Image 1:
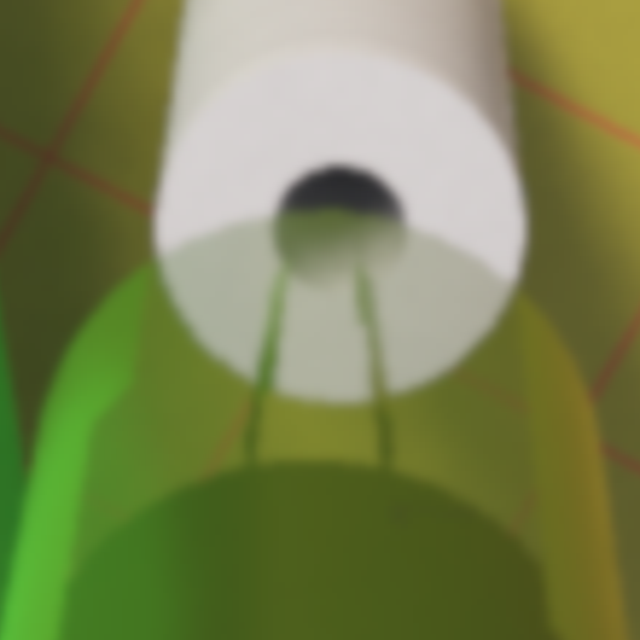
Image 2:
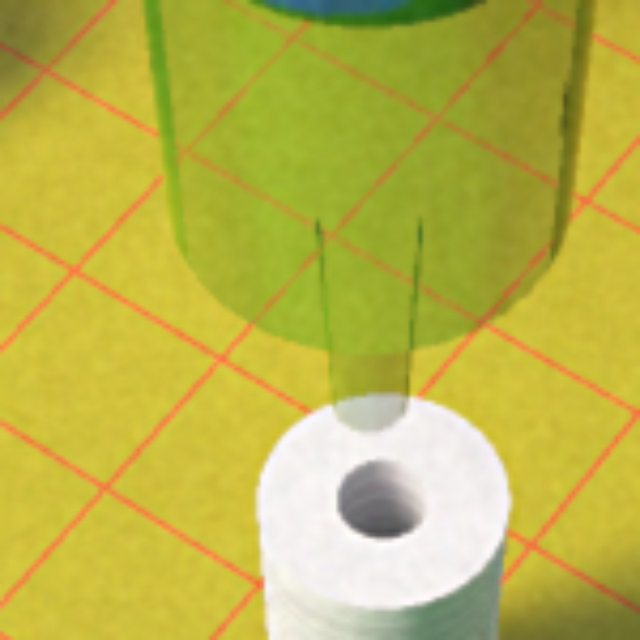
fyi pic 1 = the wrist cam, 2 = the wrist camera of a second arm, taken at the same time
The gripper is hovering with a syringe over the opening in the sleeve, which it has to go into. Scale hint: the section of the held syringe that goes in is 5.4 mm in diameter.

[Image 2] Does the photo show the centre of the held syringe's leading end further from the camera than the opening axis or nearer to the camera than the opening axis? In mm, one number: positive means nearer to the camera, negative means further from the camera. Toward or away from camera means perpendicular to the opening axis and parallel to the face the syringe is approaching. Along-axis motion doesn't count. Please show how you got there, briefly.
Image 2: tip at (369, 401), opening at (383, 499)
Image 1: tip at (322, 302), opening at (340, 228)
Let g be the gap along the axis, d the offset away from image 2's camera, and s the offset to the right in image 2
s ≈ -0.8 mm
In image 2 it looks 5.4 mm out along the axis: 0.56 g + 0.83 d = 5.4
In image 1 it looks -0.6 mm across the axis (right is positive): 0.99 d + 0.13 s = -0.6
Solving: g = 10.4 mm, d = -0.5 mm
Answer: 0.5
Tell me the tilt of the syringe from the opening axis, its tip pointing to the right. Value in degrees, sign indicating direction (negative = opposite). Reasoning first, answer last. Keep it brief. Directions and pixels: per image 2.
Tip at (369, 401)
20 mm back along its center line: (369, 141)
If it were straight, that would be at (369, 141)
The difference has a component of 0.0 px to the right
At about 20.94 px/mm, that's 0.0 / 20.94 = 0.0 mm
Its tail end leans asin(0.0 / 20) = 0° that way
Answer: 0
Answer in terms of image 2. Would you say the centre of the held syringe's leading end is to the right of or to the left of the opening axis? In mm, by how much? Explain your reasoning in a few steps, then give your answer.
Tip at (369, 401), opening at (383, 499)
Gap along the axis ≈ 10.3 mm
Pushed straight in, it lands at (369, 506)
Its miss has a component of 13.7 px to the left
Scale that way ≈ 16.59 px/mm
Offset = 13.7 / 16.59 = 0.8 mm
Answer: Left, 0.8 mm
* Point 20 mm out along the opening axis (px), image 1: (337, 418)
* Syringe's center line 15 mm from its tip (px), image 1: (319, 457)
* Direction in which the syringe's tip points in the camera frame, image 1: [0.01, -0.19, 0.98]
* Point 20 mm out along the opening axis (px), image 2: (385, 277)
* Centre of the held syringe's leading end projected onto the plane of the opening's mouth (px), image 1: (325, 211)
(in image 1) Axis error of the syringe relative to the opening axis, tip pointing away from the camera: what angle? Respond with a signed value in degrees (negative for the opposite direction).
0
